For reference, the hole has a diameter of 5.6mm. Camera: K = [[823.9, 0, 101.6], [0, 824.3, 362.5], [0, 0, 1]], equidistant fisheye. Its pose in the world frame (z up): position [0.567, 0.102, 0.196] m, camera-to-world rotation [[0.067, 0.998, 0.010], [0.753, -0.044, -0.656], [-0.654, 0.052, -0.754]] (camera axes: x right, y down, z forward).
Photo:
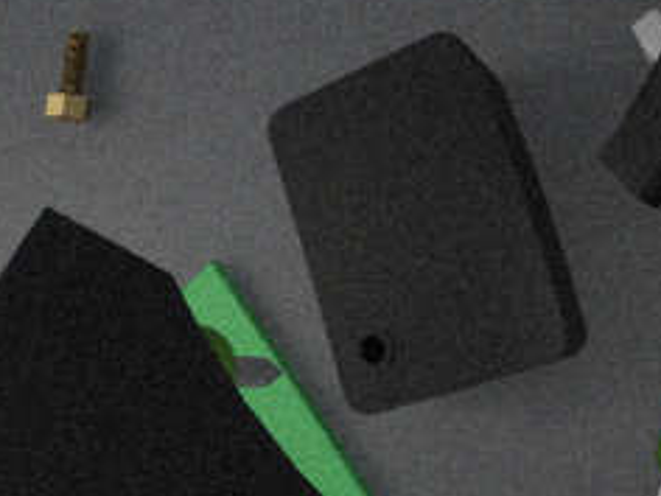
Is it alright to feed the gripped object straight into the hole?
No. Tilt the gripped object's back end 4° down in the image and 6° away from the camera, pivoting on its leading end. Shift the gripped object 2 mm up in the image and 1 mm away from the camera. Then push it straight in.

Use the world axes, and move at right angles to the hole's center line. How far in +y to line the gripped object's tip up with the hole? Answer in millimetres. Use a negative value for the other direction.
-2

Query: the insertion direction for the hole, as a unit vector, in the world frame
[0.00, 0.00, -1.00]

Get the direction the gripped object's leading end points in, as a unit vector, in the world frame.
[0.07, -0.10, -0.99]

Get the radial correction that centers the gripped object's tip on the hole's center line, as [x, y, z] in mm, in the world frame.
[-2.1, -1.5, 0.0]

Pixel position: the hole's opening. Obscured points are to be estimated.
(372, 350)

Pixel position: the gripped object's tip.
(280, 372)

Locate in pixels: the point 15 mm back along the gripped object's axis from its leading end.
(241, 371)

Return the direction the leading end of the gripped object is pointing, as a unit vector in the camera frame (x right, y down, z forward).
[0.58, 0.02, 0.82]

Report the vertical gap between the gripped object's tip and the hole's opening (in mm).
44 mm

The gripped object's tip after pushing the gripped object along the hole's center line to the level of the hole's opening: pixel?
(379, 359)

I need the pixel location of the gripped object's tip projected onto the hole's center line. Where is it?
(272, 360)

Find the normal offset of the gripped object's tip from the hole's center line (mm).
3 mm
